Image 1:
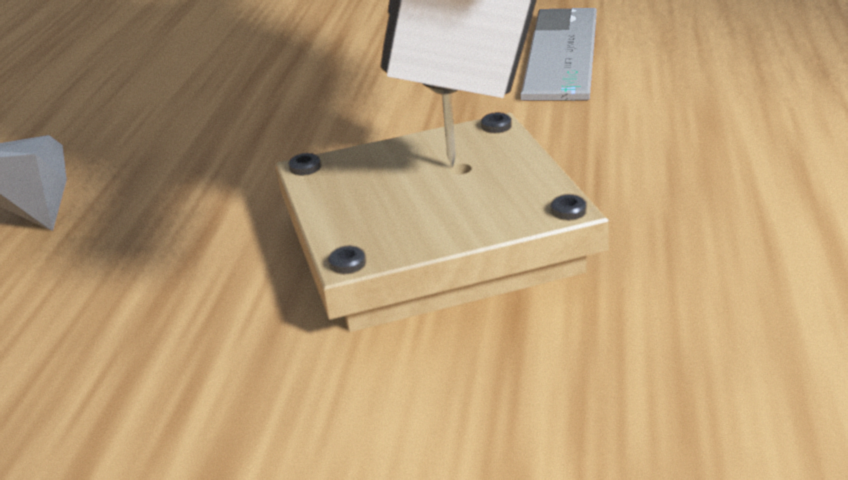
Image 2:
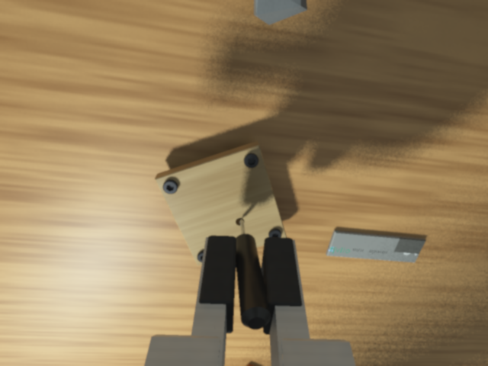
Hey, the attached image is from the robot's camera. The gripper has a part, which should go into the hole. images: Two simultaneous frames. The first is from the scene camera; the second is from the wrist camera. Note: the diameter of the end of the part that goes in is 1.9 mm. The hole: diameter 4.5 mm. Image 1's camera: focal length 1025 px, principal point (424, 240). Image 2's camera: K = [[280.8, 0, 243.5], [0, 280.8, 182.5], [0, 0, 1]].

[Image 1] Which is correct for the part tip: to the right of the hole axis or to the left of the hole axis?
left

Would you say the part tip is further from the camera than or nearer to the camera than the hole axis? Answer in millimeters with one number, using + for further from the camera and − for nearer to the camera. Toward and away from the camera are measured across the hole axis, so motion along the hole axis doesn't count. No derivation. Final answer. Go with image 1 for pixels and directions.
0.7

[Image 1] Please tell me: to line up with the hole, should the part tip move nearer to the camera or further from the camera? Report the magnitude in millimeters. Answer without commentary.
nearer, 0.7 mm
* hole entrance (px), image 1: (460, 169)
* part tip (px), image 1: (452, 167)
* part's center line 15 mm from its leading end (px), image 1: (446, 100)
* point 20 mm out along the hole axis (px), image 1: (454, 77)
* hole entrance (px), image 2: (240, 221)
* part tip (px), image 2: (241, 218)
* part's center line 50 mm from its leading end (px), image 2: (252, 297)
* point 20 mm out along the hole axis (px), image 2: (243, 246)
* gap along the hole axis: 0.1 mm
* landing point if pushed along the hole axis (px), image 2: (241, 218)
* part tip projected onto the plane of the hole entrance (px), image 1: (452, 168)
